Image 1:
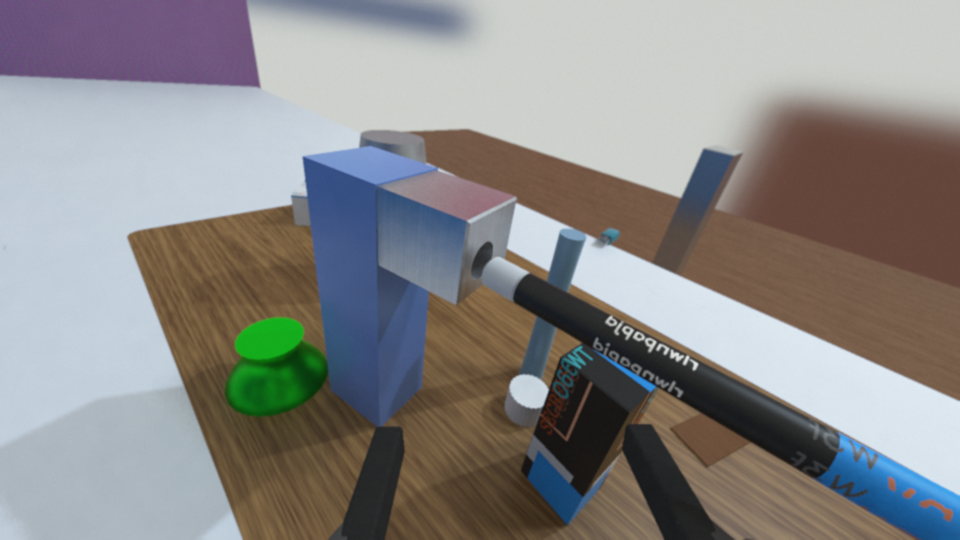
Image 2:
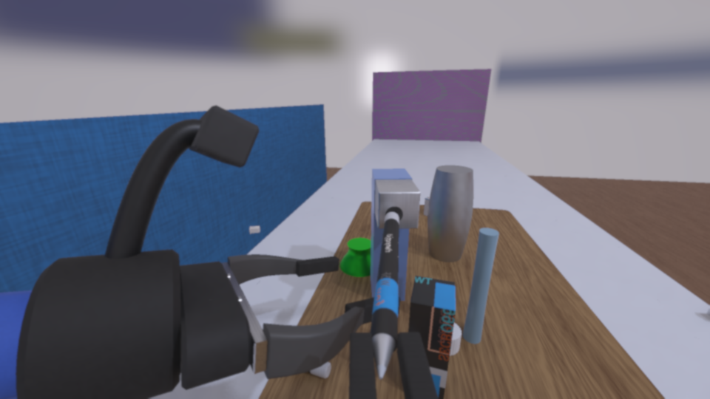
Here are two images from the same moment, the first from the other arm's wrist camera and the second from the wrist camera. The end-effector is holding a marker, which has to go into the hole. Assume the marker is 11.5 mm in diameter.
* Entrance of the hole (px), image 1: (482, 260)
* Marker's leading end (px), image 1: (490, 270)
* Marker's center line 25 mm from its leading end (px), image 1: (549, 303)
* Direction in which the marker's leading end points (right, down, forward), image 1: [-0.75, -0.41, 0.52]
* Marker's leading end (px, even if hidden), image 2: (392, 218)
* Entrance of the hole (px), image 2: (394, 214)
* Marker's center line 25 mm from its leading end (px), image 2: (391, 230)
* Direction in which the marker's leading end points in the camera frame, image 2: [0.15, -0.32, 0.94]
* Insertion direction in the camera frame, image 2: [0.00, -0.33, 0.94]
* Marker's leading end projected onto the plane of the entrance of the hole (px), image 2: (391, 215)
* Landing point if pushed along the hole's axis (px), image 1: (478, 265)
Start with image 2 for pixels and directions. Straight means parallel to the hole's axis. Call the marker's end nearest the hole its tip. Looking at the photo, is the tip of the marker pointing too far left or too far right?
It's pointing too far right.
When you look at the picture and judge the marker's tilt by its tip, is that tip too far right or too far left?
The tip is too far right.
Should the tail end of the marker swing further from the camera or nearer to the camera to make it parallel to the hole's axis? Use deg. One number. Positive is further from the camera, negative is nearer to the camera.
4
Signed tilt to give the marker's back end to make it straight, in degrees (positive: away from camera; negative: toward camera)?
+4°
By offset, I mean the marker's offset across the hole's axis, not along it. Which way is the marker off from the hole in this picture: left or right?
left
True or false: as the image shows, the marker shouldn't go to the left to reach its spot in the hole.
True
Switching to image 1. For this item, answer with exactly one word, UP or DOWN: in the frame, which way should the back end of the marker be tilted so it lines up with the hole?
UP
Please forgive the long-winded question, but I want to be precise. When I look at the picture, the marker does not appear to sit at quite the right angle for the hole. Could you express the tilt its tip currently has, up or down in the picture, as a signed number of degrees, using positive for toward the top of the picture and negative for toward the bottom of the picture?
+4°
